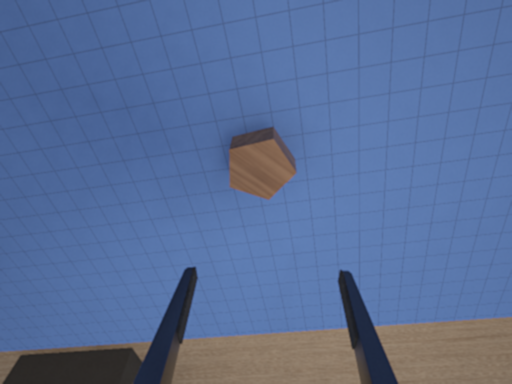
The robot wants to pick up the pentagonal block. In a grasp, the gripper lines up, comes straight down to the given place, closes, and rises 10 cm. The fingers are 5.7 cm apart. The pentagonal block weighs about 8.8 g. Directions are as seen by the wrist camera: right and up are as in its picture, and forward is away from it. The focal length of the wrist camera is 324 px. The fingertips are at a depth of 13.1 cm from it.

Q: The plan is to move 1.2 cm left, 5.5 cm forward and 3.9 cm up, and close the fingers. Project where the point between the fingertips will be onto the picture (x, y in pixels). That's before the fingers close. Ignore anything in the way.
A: (243, 181)

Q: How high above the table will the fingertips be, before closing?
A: 0.8 cm

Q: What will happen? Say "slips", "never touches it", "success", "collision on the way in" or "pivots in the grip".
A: slips
